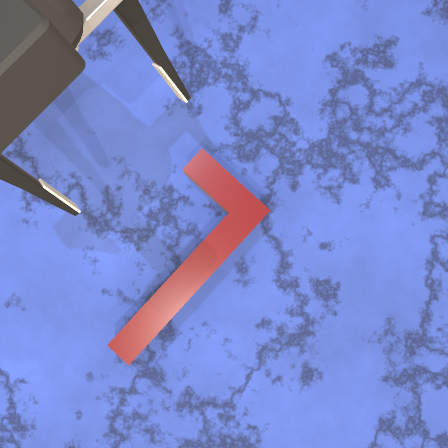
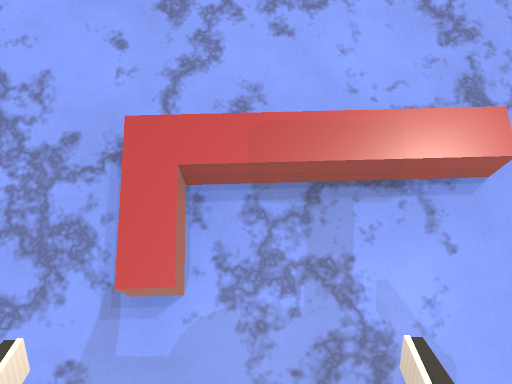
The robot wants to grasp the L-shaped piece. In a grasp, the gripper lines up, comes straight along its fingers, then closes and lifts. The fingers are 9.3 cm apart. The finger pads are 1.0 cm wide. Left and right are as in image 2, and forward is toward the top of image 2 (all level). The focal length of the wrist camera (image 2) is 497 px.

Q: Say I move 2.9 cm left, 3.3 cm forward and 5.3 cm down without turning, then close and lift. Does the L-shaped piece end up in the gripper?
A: Yes

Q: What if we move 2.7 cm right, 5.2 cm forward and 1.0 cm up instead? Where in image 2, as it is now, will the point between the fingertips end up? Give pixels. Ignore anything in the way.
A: [318, 143]

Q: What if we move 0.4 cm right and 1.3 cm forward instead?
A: [233, 300]

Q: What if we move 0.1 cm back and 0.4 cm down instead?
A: [215, 357]

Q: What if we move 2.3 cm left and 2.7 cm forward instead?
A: [128, 244]
